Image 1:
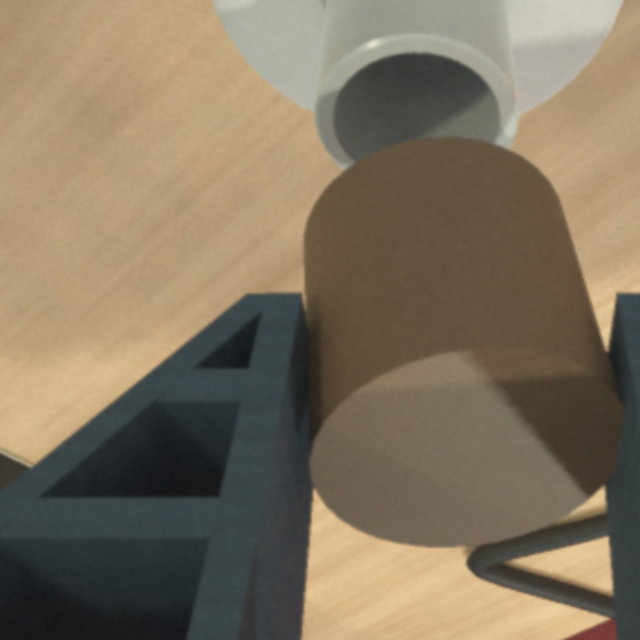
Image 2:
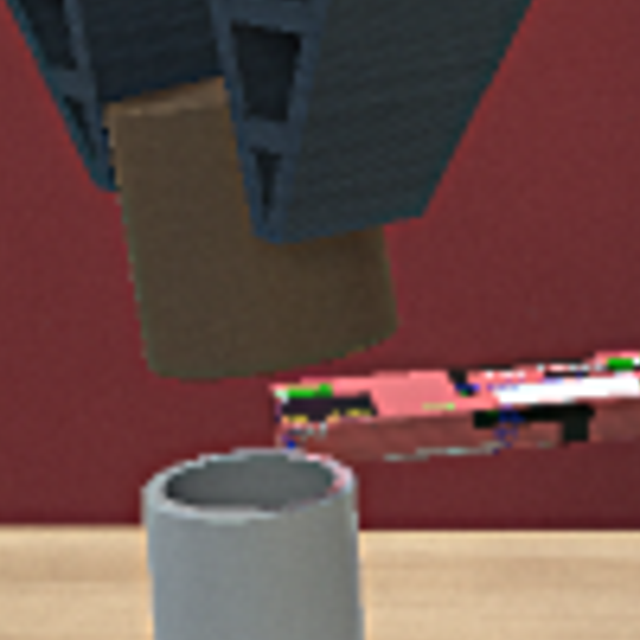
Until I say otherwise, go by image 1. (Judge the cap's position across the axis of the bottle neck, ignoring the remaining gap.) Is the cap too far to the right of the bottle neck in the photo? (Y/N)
Y
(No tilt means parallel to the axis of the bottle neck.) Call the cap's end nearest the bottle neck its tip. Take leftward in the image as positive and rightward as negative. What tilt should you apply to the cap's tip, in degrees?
-6°
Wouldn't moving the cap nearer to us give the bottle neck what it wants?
Yes
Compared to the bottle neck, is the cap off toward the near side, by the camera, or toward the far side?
Toward the far side, 4.5 mm.
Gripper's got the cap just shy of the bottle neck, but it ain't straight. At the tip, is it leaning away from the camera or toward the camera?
Away
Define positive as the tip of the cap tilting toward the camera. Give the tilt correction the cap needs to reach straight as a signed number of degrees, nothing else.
3
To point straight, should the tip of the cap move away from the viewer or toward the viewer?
toward
